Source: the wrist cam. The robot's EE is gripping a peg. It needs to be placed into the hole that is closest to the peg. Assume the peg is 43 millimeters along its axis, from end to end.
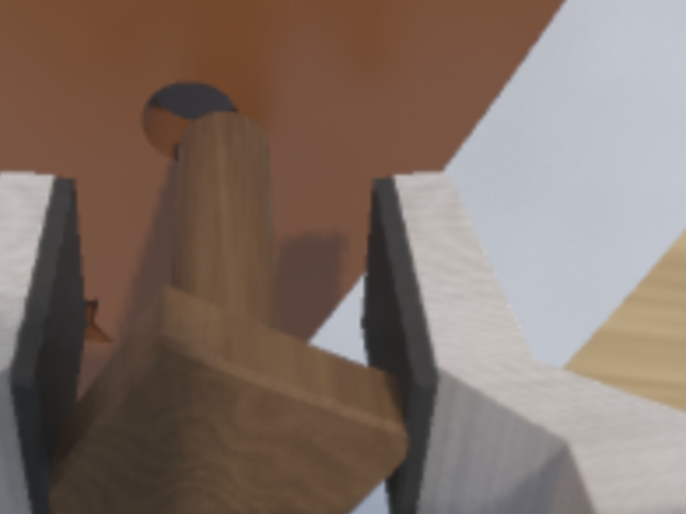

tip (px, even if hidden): (223, 145)
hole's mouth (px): (191, 123)
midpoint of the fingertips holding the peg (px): (224, 254)
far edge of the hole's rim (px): (187, 162)
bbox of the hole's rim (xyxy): [141, 81, 240, 162]
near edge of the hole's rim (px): (194, 81)
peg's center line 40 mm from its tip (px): (223, 454)
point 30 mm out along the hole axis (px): (163, 340)
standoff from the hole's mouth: 1.2 mm
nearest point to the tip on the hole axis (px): (190, 130)
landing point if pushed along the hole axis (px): (224, 138)
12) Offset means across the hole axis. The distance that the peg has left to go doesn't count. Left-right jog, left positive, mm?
3.4 mm
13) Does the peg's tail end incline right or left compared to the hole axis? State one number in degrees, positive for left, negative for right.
-2.4
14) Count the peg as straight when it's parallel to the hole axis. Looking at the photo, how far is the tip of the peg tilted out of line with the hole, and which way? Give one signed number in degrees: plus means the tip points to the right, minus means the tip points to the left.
-2.4°
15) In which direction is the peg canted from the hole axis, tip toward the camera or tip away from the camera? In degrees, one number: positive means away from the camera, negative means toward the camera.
2.6
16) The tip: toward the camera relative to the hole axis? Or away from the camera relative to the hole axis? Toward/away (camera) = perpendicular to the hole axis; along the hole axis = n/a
away
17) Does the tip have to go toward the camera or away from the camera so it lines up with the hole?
toward
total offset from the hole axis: 3.7 mm
